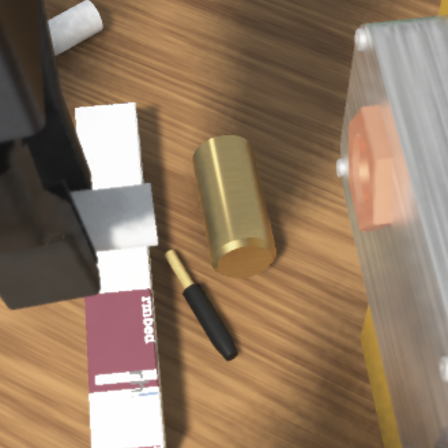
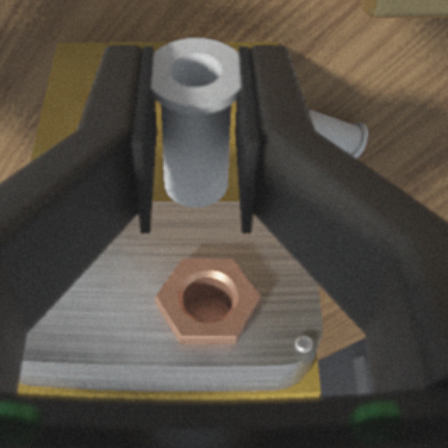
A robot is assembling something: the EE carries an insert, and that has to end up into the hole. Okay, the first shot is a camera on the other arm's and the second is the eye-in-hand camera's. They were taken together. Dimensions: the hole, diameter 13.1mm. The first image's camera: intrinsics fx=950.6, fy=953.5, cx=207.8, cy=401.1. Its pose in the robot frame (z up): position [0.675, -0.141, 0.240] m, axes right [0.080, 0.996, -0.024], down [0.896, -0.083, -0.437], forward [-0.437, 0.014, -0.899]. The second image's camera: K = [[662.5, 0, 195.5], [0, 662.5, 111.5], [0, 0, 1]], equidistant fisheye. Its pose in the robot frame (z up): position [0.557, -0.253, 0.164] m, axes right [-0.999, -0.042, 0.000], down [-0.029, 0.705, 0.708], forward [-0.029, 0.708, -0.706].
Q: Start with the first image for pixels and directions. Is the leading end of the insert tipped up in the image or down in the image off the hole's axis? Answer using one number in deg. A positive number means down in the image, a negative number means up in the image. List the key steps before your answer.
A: Leading end at (154, 214)
10 mm back along its center line: (106, 219)
If it were straight, that would be at (106, 219)
The difference has a component of 0.1 px down in the image
At about 4.89 px/mm, that's 0.1 / 4.89 = 0.0 mm
Its back end leans asin(0.0 / 10) = 0° that way
Answer: 0
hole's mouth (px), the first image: (360, 172)
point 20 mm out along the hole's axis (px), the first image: (266, 182)
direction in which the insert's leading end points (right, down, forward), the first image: [0.99, -0.12, 0.03]
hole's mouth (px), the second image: (208, 296)
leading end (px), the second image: (196, 182)
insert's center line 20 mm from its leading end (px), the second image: (196, 113)
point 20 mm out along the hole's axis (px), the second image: (209, 254)
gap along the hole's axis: 44.0 mm
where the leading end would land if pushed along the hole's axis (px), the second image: (196, 288)
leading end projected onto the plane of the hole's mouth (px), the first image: (361, 190)
